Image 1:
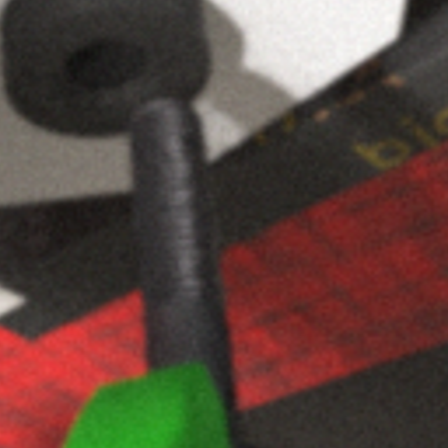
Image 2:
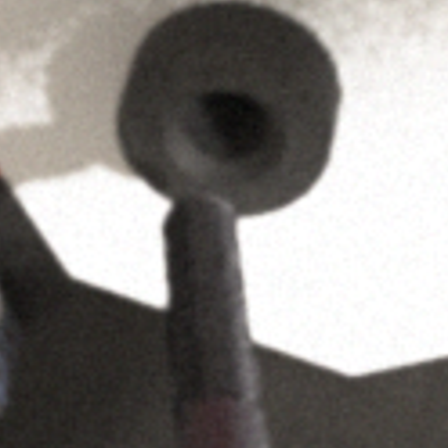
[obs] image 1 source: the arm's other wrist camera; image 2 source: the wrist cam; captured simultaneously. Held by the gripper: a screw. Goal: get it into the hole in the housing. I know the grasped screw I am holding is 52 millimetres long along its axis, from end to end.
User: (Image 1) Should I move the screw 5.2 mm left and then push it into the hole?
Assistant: Not yet. Tilt the screw's rear end 2.3° right and 13.0° farther from the camera, pivoting on its tip. Then make that move, and push it straight in.
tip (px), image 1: [166, 127]
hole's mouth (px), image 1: [107, 77]
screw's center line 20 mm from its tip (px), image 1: [180, 270]
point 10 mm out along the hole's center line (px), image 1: [118, 156]
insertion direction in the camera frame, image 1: [-0.08, -0.87, 0.50]
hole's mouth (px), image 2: [223, 136]
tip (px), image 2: [198, 222]
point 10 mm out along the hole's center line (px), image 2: [206, 200]
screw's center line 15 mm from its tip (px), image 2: [209, 330]
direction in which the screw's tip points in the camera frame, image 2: [0.00, -0.74, 0.67]
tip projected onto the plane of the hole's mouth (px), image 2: [210, 174]
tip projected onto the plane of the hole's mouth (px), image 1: [157, 69]
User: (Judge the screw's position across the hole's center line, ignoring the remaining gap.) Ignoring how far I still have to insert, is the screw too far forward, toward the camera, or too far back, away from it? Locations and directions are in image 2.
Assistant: It's too far back.
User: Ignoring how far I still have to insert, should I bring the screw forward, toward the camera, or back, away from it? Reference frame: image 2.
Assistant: I should bring it forward.
